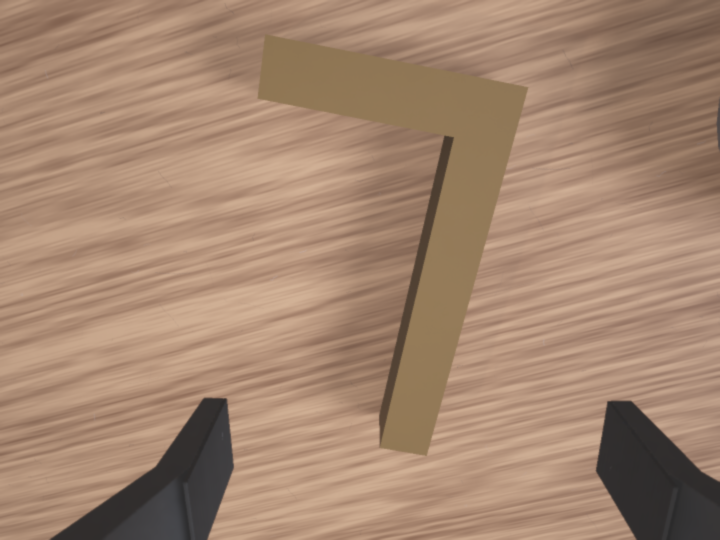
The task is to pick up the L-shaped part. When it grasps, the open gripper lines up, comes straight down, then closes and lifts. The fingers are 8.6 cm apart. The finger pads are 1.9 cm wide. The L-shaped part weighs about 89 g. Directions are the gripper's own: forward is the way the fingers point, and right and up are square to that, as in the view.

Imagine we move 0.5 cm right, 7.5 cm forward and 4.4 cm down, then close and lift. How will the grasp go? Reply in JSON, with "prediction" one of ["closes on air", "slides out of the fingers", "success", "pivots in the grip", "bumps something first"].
{"prediction": "closes on air"}
